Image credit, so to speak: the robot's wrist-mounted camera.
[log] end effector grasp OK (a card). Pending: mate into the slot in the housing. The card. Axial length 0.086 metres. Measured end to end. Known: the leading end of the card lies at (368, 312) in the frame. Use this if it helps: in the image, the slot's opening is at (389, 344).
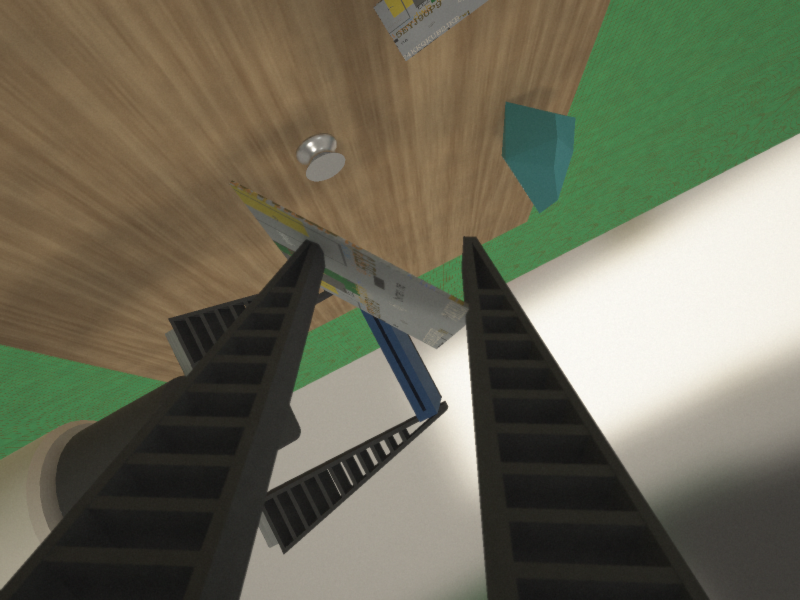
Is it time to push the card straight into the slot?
No. Tilt the card's rear end 8° left and 8° down in the image, pivoting on its tip. Roll it 34° clockwise, as seen from its rear end. Shift the card 5.9 mm right and 11.7 mm down in the image. Then guide it straight in.
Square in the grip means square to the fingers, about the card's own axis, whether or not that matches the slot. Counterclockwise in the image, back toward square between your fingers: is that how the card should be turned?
Yes
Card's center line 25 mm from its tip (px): (366, 300)
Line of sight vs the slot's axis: 9°
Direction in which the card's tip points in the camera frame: [-0.02, 0.17, 0.99]
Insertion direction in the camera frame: [0.12, 0.03, 0.99]
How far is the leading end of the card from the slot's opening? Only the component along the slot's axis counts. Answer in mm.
Can't tell exactly from nearly end-on: roughly 0 to 19 mm. A side view would settle it.
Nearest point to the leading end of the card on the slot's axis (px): (385, 345)
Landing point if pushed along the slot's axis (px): (373, 312)
